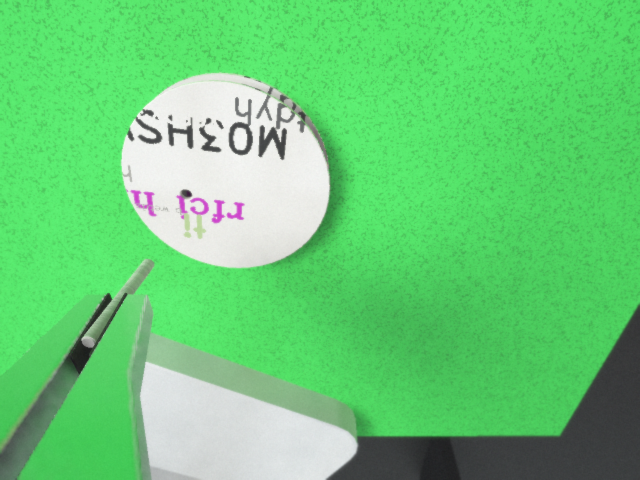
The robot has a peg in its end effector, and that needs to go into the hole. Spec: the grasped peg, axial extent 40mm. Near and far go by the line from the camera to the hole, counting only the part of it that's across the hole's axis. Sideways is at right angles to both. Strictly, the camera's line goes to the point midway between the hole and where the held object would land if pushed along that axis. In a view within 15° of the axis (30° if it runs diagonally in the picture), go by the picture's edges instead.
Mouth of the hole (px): (186, 194)
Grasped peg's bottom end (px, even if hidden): (149, 263)
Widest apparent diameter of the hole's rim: 12 px
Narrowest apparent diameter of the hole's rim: 10 px
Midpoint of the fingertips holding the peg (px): (121, 302)
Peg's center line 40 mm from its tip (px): (88, 342)
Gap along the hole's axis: 50.6 mm
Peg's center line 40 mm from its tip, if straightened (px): (99, 352)
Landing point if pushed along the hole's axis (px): (187, 195)

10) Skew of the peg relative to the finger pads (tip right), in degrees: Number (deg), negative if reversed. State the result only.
2.7

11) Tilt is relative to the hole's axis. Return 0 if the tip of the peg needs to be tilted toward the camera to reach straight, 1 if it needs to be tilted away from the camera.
0

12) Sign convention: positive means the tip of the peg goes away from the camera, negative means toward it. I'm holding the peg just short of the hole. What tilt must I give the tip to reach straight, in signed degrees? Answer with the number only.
-2.9

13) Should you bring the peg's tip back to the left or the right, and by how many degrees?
The left, 5.3°
